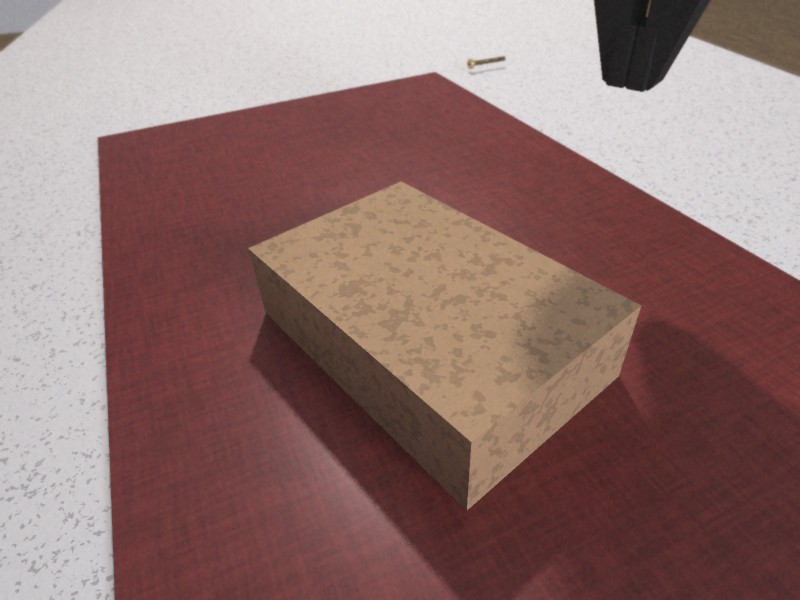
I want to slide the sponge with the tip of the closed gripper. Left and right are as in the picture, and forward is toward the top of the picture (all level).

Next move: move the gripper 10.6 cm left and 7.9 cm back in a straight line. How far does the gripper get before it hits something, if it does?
All the way
